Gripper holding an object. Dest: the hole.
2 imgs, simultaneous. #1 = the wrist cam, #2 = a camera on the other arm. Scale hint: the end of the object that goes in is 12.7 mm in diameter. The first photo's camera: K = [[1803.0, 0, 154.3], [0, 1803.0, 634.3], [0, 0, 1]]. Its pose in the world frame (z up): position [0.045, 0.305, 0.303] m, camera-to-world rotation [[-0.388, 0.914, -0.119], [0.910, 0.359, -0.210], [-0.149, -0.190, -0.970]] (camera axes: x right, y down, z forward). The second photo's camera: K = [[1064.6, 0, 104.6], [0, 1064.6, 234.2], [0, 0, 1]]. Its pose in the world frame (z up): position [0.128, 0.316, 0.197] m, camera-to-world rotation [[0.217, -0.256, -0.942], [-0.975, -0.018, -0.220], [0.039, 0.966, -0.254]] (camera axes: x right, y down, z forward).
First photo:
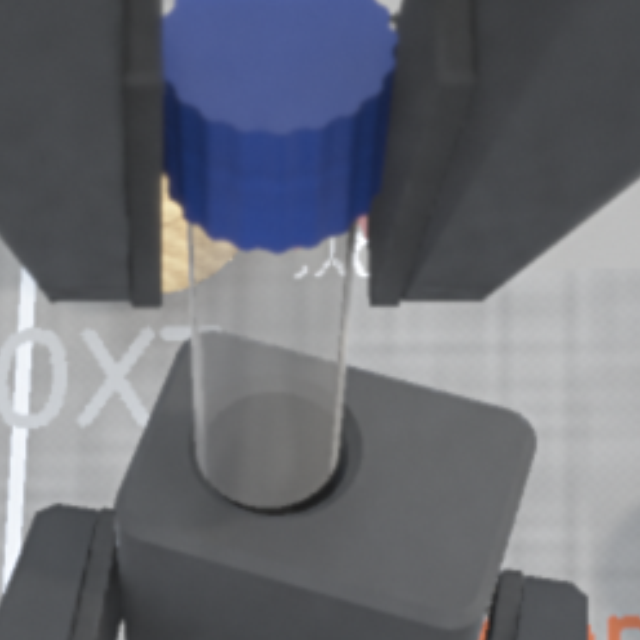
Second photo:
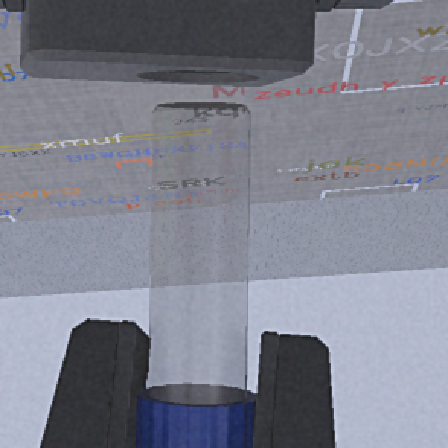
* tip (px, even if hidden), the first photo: (266, 452)
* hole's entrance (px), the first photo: (275, 445)
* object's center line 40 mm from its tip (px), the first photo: (274, 138)
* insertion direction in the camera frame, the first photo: [0.02, 0.46, 0.89]
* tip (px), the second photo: (201, 105)
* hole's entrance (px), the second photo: (197, 77)
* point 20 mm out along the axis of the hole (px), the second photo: (192, 229)
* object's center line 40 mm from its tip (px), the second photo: (197, 415)
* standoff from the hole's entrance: 4 mm
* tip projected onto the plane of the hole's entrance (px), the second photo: (202, 74)
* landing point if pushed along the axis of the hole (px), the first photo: (265, 476)
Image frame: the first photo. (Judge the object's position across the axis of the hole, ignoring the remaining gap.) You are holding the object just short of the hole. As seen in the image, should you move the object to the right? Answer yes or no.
Yes
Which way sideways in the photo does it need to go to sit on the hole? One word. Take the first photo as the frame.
right
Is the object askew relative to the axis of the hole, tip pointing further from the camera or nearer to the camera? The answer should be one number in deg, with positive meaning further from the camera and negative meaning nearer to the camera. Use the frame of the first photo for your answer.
0
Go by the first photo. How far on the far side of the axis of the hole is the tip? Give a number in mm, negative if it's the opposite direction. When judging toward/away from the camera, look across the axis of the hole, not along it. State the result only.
-3
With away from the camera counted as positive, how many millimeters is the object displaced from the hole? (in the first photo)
-3 mm
